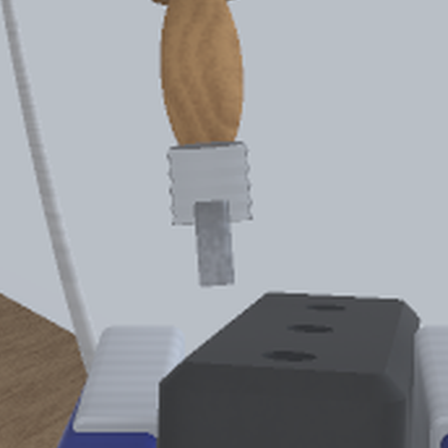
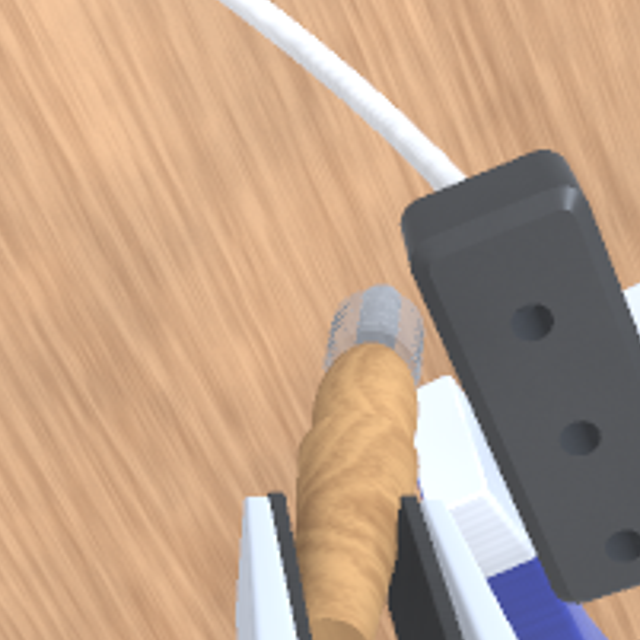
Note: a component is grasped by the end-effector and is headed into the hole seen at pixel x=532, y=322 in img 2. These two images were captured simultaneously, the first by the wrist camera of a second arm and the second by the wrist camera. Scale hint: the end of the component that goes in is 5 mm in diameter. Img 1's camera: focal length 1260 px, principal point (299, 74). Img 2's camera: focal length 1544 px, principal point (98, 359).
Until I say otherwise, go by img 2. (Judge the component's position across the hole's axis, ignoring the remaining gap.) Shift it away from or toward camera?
Away

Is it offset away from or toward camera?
Toward

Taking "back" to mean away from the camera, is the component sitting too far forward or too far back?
too far forward

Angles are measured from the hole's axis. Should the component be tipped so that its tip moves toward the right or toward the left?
Its tip should move toward the left.

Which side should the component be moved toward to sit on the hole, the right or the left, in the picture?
right

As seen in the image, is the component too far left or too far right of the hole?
Too far left
